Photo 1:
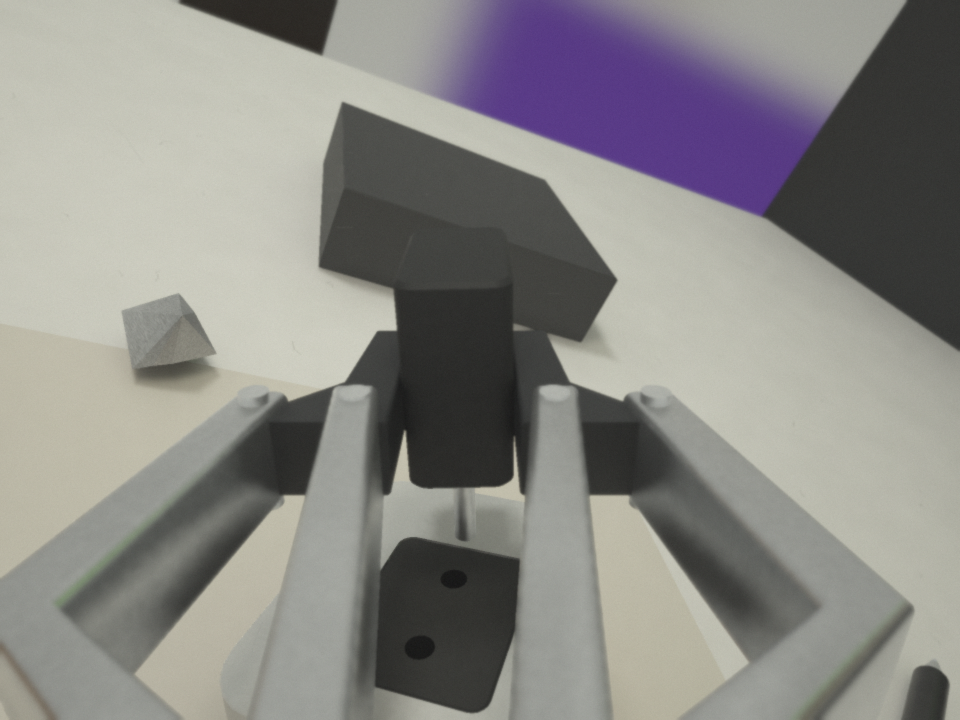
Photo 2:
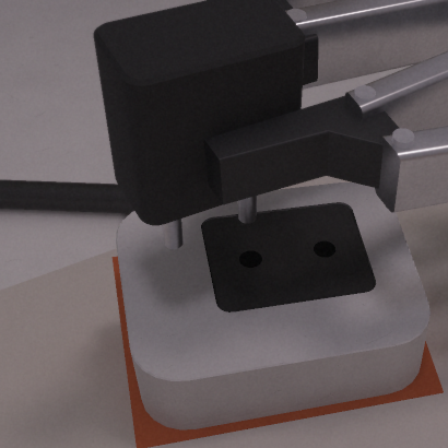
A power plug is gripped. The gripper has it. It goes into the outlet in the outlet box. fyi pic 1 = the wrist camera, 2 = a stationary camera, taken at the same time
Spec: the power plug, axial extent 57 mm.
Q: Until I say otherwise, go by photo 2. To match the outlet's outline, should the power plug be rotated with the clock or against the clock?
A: with
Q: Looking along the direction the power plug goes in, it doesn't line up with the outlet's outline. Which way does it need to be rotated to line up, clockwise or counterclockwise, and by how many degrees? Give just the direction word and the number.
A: clockwise 17
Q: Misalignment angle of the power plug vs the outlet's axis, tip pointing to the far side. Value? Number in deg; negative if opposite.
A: 1
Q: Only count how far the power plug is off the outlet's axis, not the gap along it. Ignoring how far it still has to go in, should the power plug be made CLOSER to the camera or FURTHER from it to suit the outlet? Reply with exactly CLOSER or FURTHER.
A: FURTHER
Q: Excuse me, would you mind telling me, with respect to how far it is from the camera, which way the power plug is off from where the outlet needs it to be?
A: Too near the camera
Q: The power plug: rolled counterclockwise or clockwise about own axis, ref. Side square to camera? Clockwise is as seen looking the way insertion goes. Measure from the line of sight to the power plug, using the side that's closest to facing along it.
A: counterclockwise
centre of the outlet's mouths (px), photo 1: (437, 610)
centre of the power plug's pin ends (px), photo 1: (466, 506)
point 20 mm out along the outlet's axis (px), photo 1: (435, 529)
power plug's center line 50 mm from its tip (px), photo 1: (457, 286)
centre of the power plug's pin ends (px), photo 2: (211, 230)
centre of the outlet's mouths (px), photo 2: (288, 254)
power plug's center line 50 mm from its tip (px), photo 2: (203, 60)
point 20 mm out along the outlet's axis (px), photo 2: (287, 198)
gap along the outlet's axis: 12.2 mm
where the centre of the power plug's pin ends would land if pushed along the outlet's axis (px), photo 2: (214, 264)
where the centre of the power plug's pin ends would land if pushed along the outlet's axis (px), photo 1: (466, 551)
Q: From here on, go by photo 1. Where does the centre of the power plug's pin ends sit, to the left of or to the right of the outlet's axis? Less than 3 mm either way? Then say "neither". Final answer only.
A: right
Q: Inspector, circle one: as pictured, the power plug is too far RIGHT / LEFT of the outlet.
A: Right
